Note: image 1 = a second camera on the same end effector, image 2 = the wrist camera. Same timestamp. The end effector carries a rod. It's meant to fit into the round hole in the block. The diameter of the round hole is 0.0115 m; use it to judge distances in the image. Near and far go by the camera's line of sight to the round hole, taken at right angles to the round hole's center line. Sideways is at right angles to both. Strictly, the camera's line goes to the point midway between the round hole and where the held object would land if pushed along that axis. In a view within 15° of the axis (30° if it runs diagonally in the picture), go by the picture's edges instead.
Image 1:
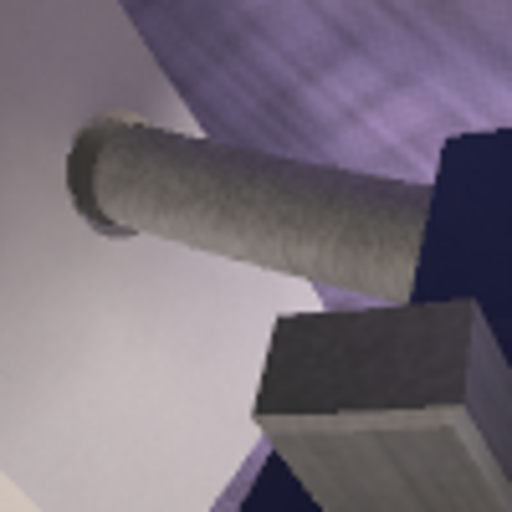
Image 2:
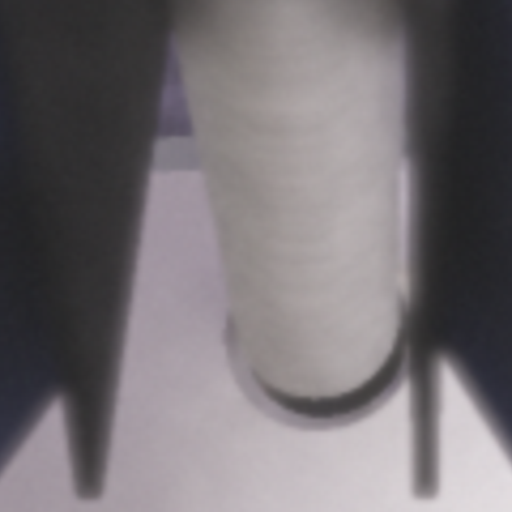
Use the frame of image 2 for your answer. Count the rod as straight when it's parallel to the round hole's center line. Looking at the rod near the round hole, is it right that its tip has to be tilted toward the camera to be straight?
Yes
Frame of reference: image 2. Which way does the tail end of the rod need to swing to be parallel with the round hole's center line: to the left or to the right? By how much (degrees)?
8° left
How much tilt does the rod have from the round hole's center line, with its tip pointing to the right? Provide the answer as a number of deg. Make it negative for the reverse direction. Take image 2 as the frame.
-8
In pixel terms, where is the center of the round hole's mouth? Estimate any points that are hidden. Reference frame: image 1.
[119, 173]
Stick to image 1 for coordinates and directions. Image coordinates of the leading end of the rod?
[133, 175]
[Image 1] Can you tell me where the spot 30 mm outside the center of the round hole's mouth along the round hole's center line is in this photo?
[326, 191]
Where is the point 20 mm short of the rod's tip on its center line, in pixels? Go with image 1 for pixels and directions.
[281, 214]
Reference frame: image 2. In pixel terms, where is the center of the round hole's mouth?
[324, 326]
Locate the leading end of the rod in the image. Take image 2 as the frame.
[316, 314]
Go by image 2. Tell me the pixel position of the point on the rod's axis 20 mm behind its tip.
[306, 199]
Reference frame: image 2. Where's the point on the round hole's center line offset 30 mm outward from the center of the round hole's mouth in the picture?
[218, 142]
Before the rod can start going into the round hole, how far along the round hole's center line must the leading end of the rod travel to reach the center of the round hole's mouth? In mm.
2.4 mm
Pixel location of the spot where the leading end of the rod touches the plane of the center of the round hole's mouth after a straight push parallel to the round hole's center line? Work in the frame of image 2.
[323, 327]
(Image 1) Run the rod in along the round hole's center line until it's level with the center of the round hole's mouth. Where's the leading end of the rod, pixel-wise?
[119, 173]
